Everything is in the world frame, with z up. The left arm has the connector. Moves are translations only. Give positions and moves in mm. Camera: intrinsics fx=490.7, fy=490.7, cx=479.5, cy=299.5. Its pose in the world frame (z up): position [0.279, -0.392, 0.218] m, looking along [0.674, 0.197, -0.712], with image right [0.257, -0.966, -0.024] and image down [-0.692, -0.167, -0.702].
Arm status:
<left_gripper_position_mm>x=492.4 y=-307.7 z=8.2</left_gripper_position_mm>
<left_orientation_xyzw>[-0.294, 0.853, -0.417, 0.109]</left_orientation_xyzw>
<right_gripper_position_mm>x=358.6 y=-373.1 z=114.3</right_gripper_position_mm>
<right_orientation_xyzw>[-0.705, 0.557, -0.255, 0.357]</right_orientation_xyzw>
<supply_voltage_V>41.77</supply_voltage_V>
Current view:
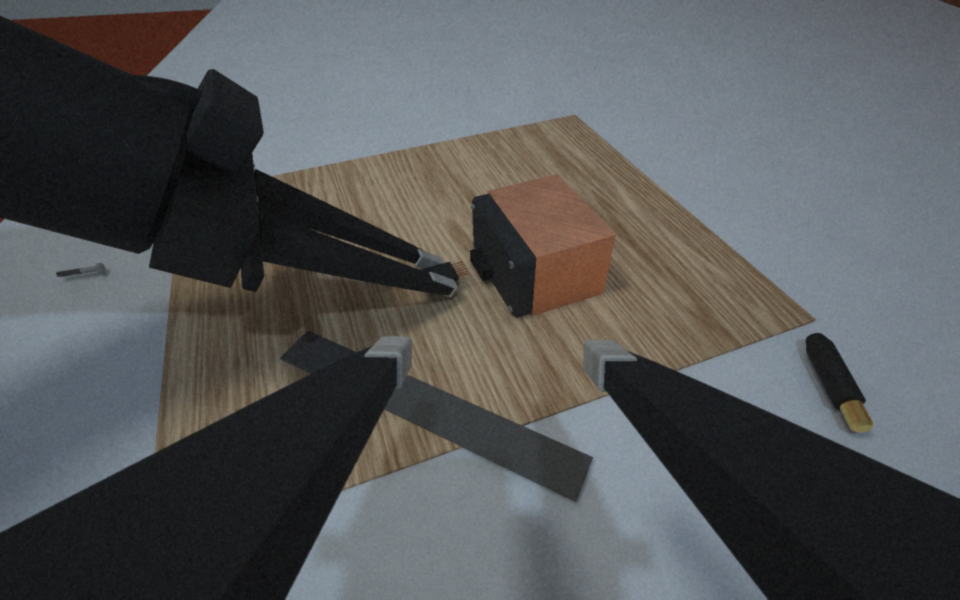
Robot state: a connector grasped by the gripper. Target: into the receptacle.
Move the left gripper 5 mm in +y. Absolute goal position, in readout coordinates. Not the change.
x=492.4 y=-302.7 z=8.2
